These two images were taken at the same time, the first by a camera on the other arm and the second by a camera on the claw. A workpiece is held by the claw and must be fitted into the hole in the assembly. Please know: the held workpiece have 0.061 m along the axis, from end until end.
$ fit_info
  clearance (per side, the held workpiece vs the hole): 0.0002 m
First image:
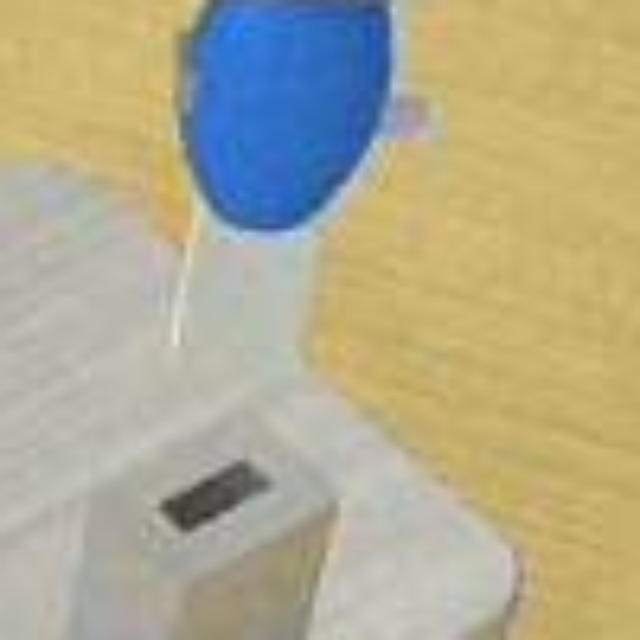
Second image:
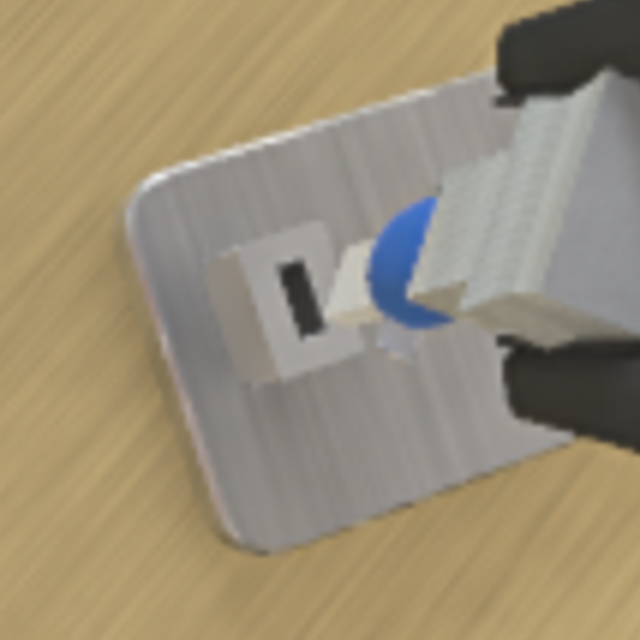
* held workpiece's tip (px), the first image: [228, 368]
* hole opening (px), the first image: [215, 495]
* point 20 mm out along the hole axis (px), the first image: [264, 253]
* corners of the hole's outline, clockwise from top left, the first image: [155, 506], [244, 456], [275, 485], [185, 535]
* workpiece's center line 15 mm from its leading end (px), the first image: [266, 173]
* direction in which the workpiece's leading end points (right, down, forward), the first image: [0.01, 0.62, 0.79]
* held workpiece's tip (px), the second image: [346, 287]
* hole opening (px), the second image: [301, 299]
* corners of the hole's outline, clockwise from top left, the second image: [275, 267], [303, 258], [327, 330], [299, 339]
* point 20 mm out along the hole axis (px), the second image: [371, 277]
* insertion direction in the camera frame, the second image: [-0.37, 0.12, 0.92]
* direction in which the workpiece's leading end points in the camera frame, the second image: [-0.38, 0.12, 0.92]
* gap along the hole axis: 10 mm
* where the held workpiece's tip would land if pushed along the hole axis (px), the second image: [313, 297]
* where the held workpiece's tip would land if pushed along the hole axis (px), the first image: [205, 482]
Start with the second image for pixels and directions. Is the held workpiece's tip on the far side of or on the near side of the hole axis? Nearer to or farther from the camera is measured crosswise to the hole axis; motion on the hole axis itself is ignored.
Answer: far side
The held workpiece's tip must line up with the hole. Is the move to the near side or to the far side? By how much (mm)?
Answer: 1 mm to the near side
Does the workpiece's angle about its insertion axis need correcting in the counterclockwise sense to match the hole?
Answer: Yes.
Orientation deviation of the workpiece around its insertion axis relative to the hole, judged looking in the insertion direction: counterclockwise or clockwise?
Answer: clockwise
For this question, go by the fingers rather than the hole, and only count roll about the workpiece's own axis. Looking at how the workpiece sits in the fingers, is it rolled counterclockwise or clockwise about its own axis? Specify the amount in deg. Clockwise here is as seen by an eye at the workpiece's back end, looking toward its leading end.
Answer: 23° clockwise
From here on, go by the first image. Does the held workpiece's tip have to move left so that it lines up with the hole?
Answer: no
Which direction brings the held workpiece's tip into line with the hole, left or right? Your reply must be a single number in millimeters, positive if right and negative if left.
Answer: 1
